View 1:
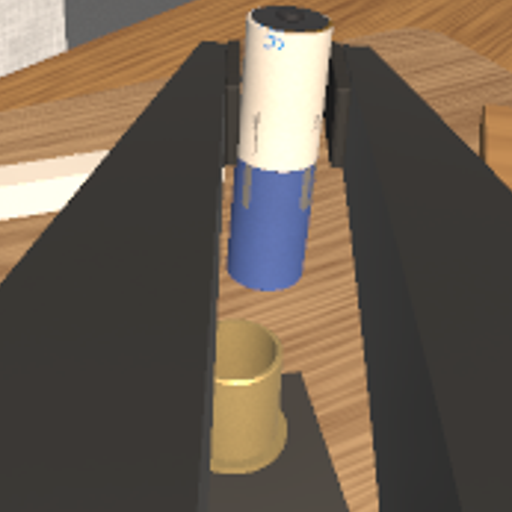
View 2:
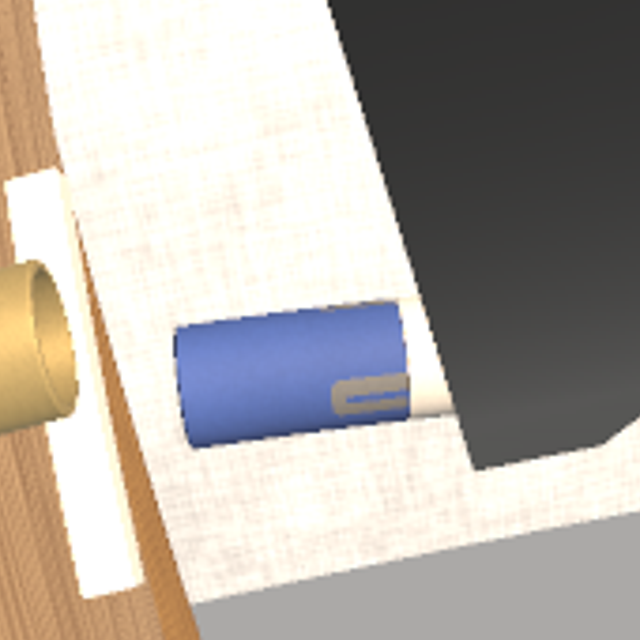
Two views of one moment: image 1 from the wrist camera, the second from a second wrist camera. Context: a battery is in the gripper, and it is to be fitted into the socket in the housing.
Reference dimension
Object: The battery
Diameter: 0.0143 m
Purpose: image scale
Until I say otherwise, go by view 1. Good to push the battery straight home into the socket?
No. Swing the battery's rear end 2.8 degrees left and 4.2 degrees towards the camera, pivoting on its tip. Move the battery 4.8 mm left and 9.5 mm towards the camera. Then push it straight in.
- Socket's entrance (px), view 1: (234, 349)
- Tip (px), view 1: (264, 270)
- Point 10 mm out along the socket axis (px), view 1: (236, 309)
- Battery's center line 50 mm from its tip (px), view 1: (290, 17)
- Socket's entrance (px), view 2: (55, 337)
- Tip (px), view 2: (182, 388)
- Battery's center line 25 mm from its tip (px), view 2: (399, 359)
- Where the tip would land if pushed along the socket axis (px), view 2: (83, 412)
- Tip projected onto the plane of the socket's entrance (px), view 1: (261, 317)
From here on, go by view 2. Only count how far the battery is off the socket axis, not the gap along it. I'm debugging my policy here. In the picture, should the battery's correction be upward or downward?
Upward
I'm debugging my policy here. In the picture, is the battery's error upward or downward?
Downward
